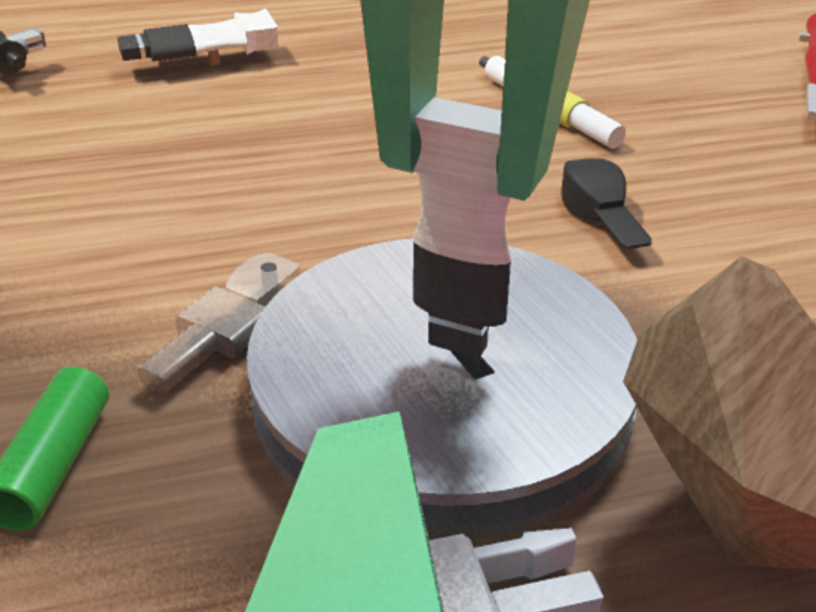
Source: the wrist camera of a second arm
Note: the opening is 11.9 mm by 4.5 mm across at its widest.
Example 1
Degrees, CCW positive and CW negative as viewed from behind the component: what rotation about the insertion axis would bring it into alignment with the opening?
-38°
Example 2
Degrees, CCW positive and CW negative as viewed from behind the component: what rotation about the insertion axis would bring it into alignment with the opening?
-38°
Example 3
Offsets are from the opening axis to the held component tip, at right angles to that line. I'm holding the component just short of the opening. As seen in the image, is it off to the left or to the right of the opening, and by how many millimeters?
To the left, 2.8 mm
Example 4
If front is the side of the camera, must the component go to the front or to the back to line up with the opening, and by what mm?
To the back, 1.9 mm.
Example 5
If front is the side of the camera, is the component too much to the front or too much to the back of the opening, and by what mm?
Too much to the front, 1.9 mm.
